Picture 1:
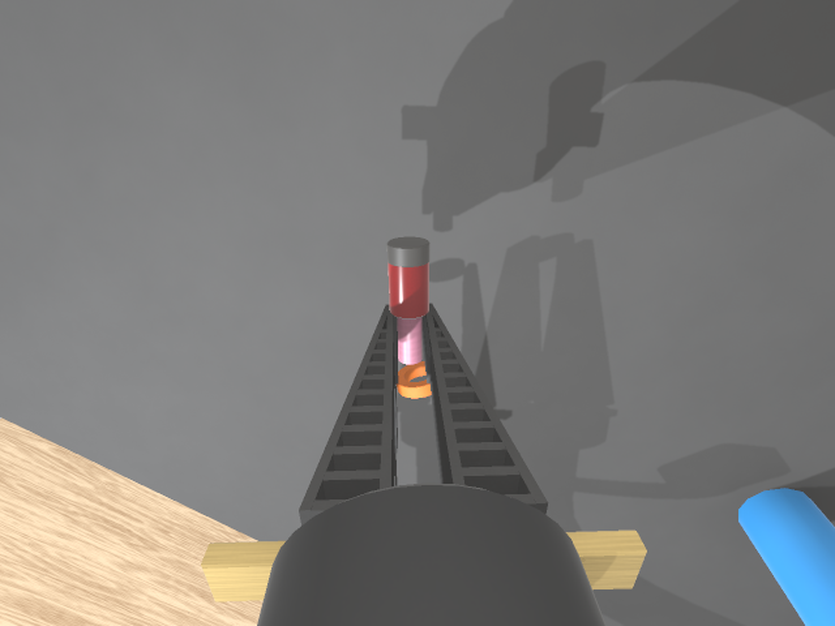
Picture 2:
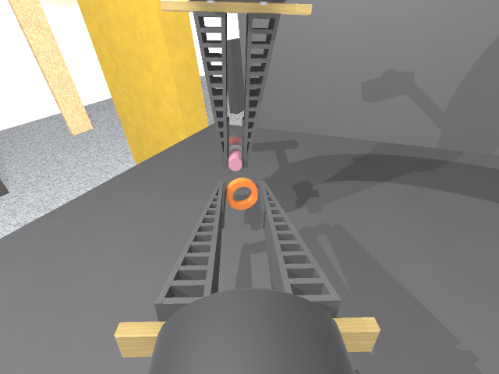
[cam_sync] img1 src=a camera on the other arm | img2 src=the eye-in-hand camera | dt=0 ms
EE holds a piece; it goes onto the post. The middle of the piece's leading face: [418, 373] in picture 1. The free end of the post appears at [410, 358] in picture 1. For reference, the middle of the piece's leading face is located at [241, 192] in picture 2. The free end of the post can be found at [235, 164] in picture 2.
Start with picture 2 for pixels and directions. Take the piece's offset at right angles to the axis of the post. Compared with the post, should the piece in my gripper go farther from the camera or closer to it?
It should go closer to the camera.
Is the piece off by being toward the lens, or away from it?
Away from the lens, 16.3 mm.
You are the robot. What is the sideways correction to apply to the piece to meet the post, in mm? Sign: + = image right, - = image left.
-4.3 mm
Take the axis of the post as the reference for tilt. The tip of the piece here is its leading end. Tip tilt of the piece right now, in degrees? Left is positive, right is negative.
+11°
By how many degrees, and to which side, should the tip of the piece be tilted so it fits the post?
11° to the right
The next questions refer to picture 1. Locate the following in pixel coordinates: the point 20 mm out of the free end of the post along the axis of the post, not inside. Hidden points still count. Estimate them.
[410, 392]
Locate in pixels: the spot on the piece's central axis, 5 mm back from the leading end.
[420, 381]
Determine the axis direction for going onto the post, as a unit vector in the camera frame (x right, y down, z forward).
[-0.02, -0.92, -0.40]
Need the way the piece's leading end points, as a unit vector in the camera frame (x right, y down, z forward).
[-0.20, -0.91, -0.36]
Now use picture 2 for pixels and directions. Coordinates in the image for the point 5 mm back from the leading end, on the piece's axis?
[242, 194]
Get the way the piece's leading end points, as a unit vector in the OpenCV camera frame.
[-0.21, -0.43, 0.88]
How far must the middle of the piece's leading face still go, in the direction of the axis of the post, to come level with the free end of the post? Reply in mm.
19.0 mm
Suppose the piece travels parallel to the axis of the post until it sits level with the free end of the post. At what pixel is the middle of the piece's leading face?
[240, 181]
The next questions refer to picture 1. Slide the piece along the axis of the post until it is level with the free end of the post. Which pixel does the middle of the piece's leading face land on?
[418, 342]
